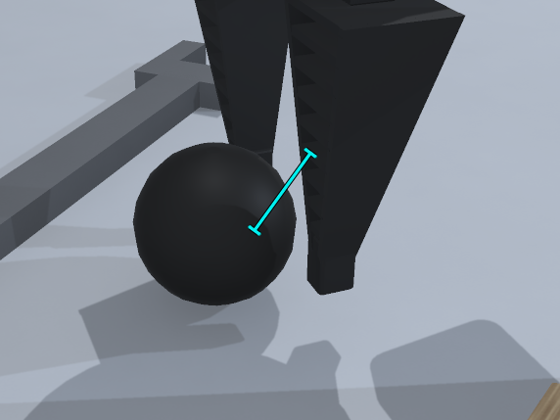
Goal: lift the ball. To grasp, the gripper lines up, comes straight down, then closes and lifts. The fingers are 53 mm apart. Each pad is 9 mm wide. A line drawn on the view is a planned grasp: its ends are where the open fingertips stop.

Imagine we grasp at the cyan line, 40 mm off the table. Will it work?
No
